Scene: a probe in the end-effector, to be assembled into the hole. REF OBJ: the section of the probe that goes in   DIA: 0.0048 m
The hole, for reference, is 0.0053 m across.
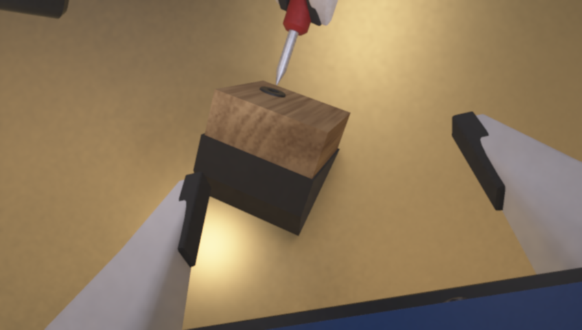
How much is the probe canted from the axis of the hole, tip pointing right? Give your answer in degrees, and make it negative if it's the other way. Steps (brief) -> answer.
Tip at (276, 84)
30 mm back along its center line: (296, 23)
If it were straight, that would be at (294, 20)
The difference has a component of 2.8 px right
At about 2.19 px/mm, that's 2.8 / 2.19 = 1.3 mm
Its back end leans asin(1.3 / 30) = 2° that way, so its tip points left
=> -2
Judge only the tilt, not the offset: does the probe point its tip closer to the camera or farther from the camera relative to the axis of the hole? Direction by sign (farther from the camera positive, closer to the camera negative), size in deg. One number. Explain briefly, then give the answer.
If it were straight, the probe would be seen about 80° from end-on
It's seen about 95° from end-on
Its back end leans 95 - 80 = 15° farther from the camera, so its tip points closer to the camera
=> -15
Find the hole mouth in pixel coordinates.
(273, 90)
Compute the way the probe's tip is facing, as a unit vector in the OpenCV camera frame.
[-0.32, 0.94, 0.09]
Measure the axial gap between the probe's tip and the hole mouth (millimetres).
3.3
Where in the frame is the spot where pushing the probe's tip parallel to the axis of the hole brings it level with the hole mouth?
(274, 91)
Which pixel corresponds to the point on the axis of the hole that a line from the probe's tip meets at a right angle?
(275, 84)
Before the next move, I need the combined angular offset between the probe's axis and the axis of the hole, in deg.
16
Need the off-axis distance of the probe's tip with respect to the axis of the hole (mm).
1.2
